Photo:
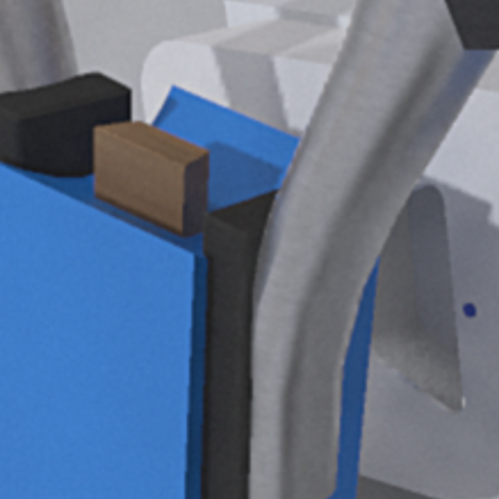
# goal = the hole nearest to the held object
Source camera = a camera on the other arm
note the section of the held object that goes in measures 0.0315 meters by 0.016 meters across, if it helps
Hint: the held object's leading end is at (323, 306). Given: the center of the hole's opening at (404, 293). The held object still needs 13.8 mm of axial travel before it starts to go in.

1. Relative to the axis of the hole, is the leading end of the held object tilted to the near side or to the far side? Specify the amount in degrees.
far side, 5°
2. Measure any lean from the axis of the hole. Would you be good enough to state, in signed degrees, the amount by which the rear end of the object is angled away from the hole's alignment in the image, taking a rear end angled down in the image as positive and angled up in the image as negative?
+3°
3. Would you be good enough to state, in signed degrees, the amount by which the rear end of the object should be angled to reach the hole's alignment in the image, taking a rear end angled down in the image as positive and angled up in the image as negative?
-3°
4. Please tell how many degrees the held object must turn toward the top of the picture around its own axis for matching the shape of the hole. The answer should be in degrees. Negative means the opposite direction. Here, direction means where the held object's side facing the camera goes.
14
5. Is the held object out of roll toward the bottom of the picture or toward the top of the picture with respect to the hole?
down
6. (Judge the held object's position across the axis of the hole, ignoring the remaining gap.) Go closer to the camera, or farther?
Farther.
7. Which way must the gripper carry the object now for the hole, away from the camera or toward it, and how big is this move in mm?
Away from the camera, 1.3 mm.
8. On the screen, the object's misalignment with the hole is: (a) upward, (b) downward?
(a) upward
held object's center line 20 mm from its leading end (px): (200, 366)
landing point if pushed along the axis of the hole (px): (402, 273)
